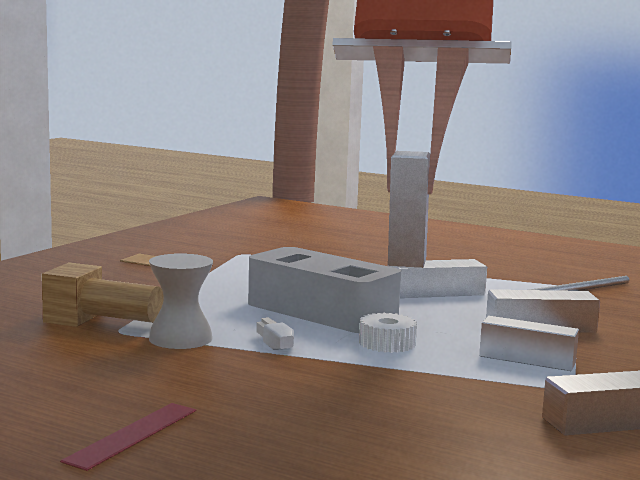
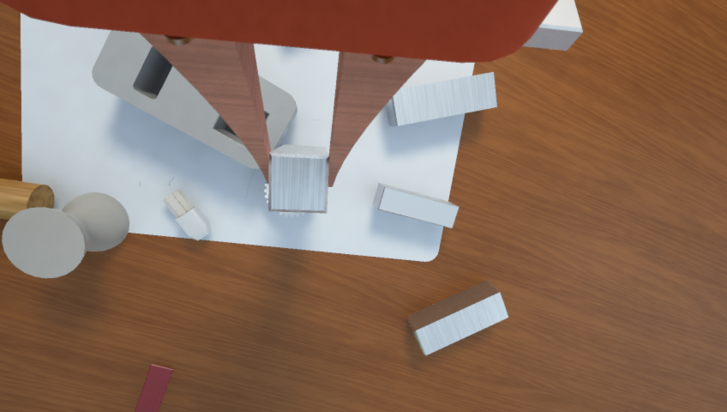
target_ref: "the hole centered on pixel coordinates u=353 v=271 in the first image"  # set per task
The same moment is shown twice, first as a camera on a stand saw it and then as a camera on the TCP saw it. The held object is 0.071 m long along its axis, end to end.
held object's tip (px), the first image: (407, 264)
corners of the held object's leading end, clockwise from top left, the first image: (392, 259), (424, 261), (421, 269), (389, 267)
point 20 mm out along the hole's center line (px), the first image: (355, 242)
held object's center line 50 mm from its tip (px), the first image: (409, 187)
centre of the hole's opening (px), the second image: (241, 121)
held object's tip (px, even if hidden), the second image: (304, 165)
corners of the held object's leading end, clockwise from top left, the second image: (286, 146), (322, 148), (321, 183), (286, 182)
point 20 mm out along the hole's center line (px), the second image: (234, 120)
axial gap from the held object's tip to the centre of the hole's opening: 13.2 mm
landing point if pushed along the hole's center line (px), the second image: (304, 163)
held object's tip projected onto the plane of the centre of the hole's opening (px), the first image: (405, 284)
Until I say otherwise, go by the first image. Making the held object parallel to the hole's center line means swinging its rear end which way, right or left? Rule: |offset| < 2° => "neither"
neither
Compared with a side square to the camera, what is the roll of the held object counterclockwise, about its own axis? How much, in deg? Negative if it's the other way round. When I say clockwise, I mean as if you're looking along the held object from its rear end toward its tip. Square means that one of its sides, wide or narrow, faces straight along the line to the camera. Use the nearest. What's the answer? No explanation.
-5
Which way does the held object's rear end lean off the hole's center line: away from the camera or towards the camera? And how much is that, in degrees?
towards, 1°
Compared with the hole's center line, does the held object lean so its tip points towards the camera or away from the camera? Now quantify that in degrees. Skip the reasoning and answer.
away, 1°
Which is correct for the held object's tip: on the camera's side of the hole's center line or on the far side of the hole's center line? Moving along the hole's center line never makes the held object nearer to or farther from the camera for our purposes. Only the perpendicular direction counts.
camera's side
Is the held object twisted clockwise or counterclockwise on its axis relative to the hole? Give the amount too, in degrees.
counterclockwise, 27°
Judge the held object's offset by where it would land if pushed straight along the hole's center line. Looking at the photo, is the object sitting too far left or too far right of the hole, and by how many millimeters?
Too far right, 34.7 mm
